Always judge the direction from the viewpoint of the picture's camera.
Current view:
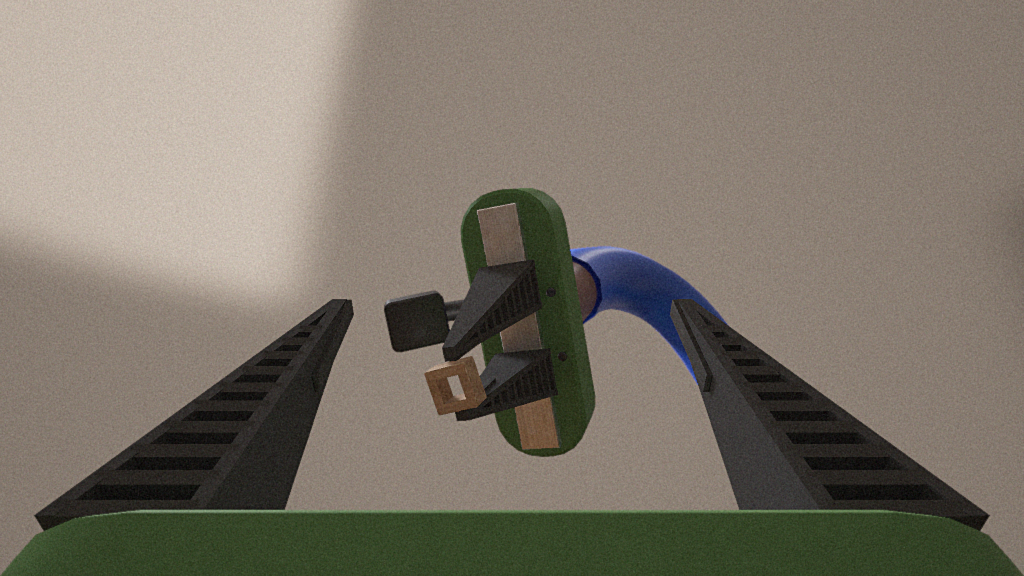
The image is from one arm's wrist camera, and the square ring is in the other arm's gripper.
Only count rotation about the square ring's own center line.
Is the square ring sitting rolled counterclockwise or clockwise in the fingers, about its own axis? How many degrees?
counterclockwise, 8°
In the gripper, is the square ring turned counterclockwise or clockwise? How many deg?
counterclockwise, 8°
